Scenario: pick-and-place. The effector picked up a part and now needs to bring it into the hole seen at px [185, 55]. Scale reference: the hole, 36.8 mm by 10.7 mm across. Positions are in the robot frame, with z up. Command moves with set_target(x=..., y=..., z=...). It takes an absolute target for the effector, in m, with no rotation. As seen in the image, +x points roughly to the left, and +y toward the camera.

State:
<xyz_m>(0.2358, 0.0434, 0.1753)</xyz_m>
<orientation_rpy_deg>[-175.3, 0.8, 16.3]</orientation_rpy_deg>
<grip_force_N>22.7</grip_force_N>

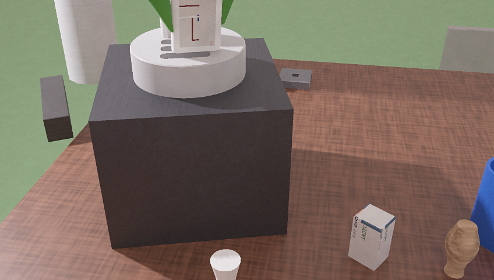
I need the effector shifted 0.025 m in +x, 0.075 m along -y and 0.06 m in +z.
set_target(x=0.2608, y=-0.0316, z=0.2353)
